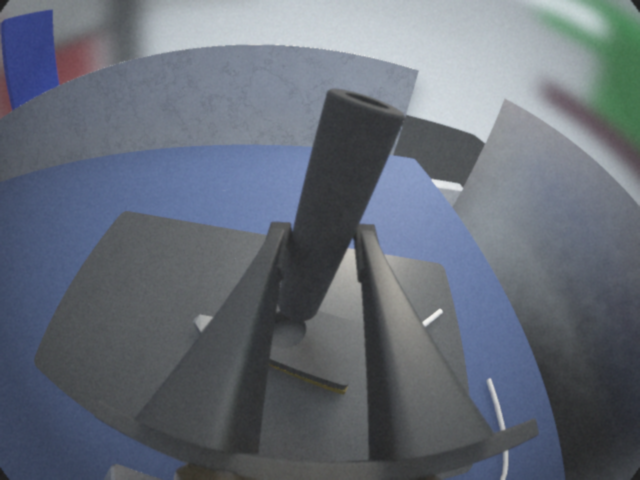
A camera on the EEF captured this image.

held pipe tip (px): (298,302)
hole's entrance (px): (284,328)
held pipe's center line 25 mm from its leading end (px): (305,281)
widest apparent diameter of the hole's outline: 41 px
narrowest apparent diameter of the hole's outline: 36 px
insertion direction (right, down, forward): [0.00, 0.73, 0.68]
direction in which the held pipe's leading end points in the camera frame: [-0.24, 0.70, 0.67]
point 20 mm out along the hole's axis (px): (281,316)
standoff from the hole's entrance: 37.3 mm
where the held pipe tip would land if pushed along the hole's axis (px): (301,327)
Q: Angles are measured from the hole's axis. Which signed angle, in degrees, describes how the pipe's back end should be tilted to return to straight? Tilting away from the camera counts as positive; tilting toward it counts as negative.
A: +4°
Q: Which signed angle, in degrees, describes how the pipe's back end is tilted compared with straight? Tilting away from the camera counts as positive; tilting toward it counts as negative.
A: -4°
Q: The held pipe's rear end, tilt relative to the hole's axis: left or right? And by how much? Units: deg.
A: 13° right
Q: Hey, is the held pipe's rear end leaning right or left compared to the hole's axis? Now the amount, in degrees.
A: 13° right
